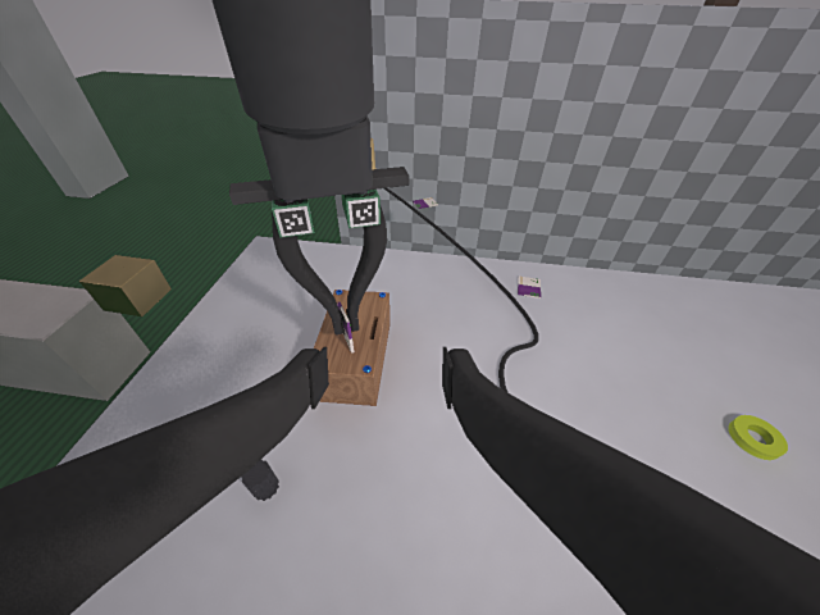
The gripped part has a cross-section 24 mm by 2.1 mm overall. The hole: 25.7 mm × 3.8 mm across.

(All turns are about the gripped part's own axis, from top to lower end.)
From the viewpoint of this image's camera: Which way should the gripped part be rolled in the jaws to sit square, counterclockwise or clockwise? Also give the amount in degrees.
Clockwise, 8 degrees
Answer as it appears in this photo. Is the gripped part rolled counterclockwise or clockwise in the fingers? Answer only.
Counterclockwise
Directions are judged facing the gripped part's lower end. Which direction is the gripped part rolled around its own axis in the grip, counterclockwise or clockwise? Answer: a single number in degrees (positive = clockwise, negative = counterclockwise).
8
